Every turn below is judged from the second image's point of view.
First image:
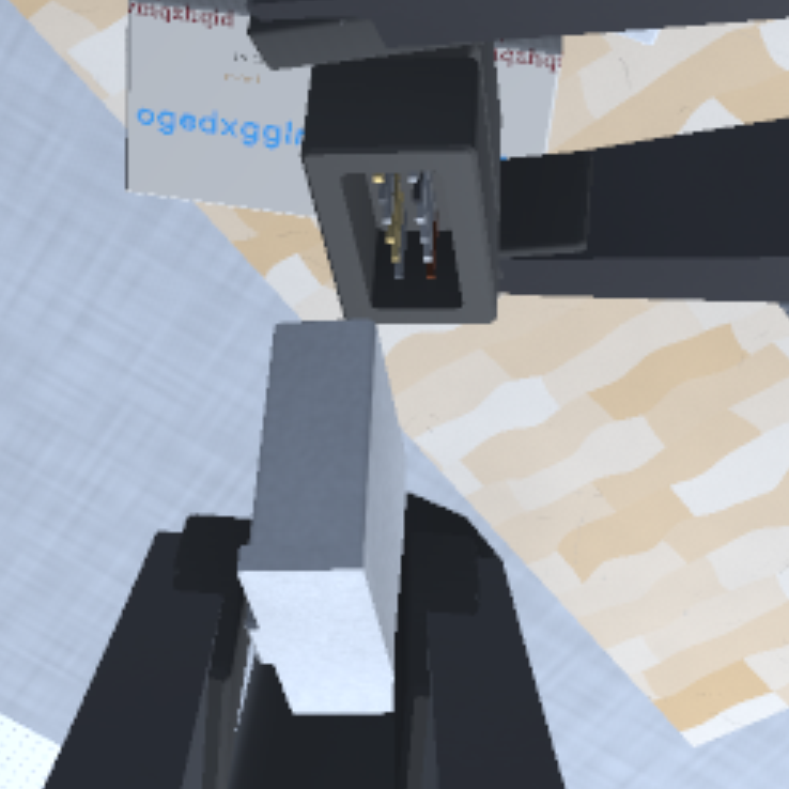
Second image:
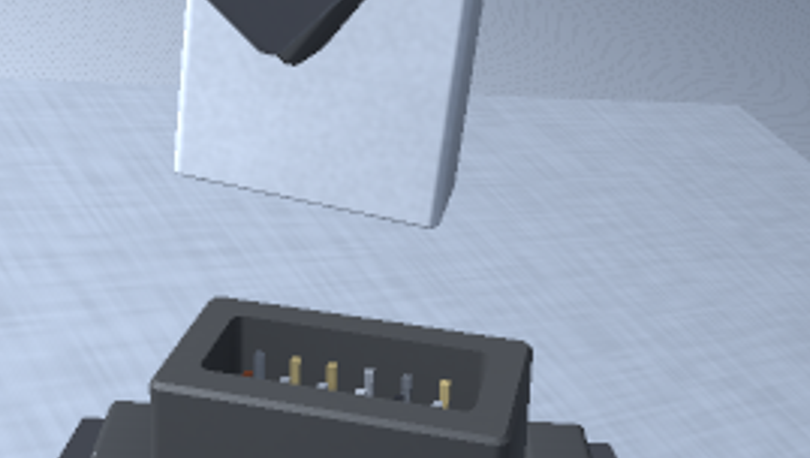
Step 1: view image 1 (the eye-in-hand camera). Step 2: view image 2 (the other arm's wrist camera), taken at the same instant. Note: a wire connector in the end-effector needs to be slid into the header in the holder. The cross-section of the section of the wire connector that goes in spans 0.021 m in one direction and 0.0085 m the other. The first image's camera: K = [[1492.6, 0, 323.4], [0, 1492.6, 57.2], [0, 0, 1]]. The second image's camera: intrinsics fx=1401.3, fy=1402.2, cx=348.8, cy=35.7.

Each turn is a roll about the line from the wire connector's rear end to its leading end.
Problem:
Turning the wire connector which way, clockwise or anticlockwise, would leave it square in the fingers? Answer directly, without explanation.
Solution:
clockwise

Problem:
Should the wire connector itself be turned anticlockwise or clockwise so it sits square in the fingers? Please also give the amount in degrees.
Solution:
11° clockwise

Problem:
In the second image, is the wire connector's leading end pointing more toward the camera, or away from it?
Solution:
away
